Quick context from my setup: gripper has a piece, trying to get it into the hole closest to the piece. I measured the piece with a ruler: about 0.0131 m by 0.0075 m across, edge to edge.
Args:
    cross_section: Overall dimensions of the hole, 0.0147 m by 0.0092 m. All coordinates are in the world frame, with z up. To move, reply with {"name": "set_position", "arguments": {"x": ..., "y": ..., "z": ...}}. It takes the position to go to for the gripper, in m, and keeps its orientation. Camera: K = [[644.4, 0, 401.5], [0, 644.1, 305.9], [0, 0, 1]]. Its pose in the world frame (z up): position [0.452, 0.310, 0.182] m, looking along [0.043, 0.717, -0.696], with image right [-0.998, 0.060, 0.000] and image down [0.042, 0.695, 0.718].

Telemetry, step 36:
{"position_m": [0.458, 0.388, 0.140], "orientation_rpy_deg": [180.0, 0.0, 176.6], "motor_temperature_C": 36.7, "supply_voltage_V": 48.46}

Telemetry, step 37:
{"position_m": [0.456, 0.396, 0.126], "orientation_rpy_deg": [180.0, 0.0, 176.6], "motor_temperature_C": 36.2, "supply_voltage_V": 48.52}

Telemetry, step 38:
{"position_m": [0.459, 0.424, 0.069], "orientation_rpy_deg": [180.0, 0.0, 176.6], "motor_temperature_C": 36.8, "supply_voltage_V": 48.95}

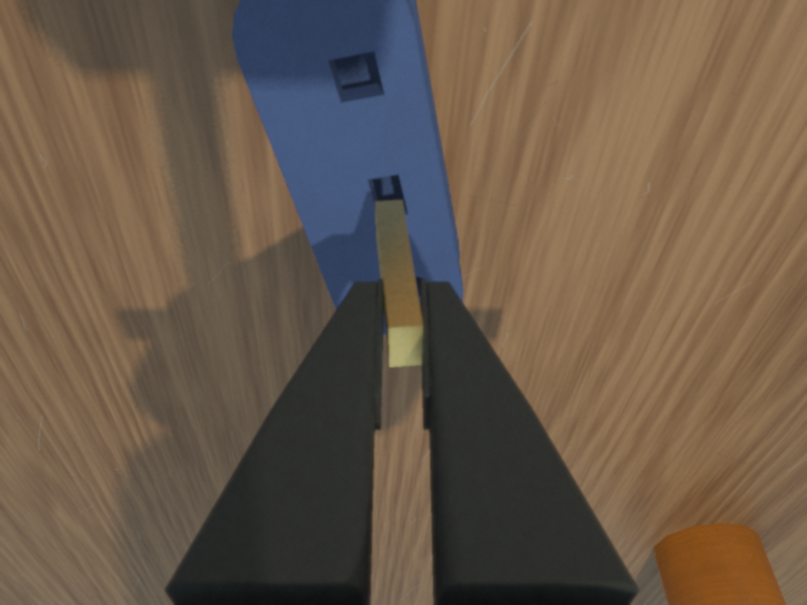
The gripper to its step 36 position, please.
{"name": "set_position", "arguments": {"x": 0.458, "y": 0.388, "z": 0.140}}
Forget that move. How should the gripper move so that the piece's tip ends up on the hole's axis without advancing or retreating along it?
{"name": "set_position", "arguments": {"x": 0.460, "y": 0.426, "z": 0.069}}
